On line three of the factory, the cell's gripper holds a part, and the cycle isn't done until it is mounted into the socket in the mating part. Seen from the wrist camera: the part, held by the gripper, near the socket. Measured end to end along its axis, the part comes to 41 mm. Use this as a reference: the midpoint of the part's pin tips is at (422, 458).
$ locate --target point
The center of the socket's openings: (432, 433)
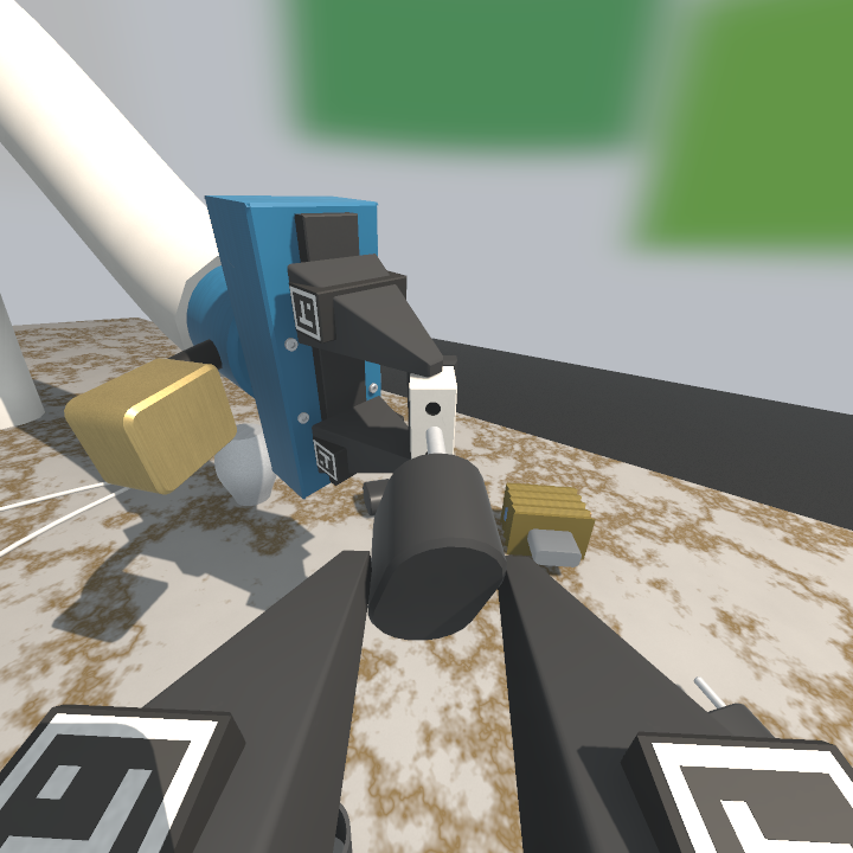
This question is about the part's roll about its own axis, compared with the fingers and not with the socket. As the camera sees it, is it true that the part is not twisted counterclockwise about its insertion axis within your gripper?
Yes
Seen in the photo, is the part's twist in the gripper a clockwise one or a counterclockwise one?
It's a clockwise twist.
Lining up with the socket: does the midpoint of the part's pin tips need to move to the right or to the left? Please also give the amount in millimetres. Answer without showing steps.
right, 3 mm
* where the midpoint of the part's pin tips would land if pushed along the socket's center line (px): (422, 416)
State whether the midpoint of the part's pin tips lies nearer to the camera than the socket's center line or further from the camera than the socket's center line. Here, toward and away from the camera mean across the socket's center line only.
nearer
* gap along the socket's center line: 23 mm
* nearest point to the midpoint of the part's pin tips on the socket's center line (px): (434, 477)
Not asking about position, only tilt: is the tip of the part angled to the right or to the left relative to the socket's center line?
left
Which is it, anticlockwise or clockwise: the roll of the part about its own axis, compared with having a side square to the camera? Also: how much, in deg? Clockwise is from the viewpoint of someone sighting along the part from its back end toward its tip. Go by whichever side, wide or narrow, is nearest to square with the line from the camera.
clockwise, 23°
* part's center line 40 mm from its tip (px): (435, 596)
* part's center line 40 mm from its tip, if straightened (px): (422, 590)
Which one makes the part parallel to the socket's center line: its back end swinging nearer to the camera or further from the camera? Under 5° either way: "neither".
neither
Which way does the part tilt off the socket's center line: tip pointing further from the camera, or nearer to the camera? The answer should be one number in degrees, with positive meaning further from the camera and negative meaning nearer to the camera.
-3
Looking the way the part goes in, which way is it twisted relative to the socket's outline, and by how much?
Clockwise, 19°
